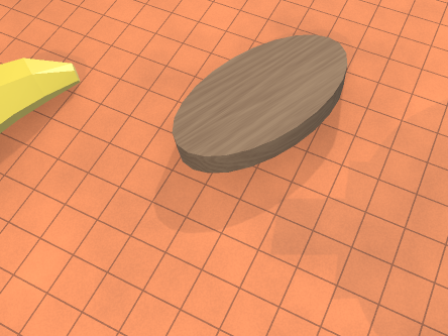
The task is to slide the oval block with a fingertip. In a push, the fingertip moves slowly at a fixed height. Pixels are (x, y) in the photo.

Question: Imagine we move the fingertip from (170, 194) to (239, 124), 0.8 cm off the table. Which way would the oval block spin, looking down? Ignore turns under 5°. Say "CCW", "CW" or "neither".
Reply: neither
